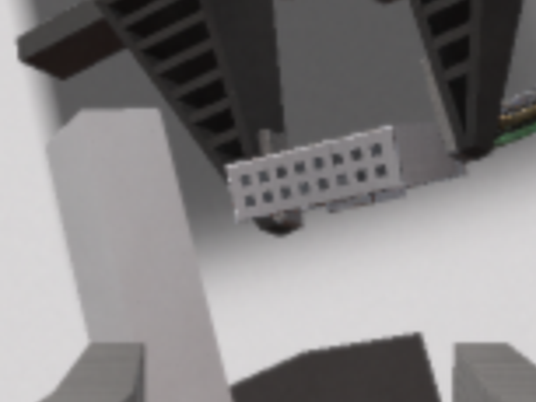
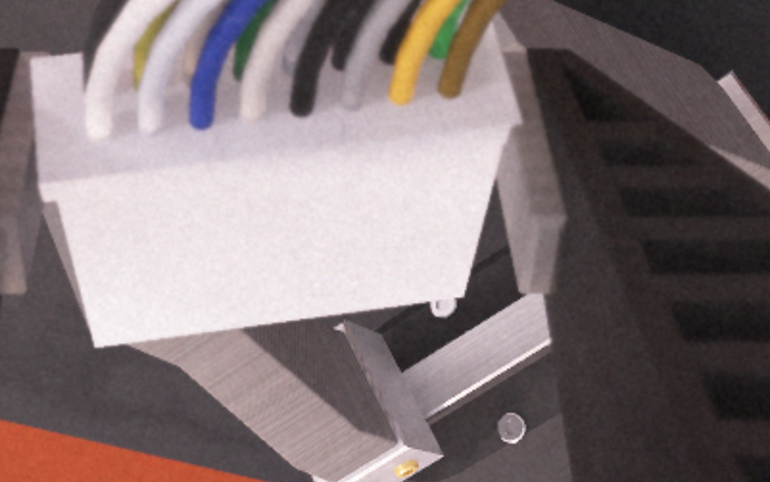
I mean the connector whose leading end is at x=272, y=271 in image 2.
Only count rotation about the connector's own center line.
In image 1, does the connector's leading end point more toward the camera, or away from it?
Toward
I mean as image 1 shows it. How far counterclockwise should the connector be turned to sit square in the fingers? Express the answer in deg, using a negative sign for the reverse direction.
9
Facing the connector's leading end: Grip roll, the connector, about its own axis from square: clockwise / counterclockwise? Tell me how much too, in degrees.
Clockwise, 9 degrees
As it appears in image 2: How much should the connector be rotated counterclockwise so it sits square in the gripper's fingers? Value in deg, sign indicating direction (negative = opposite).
-9
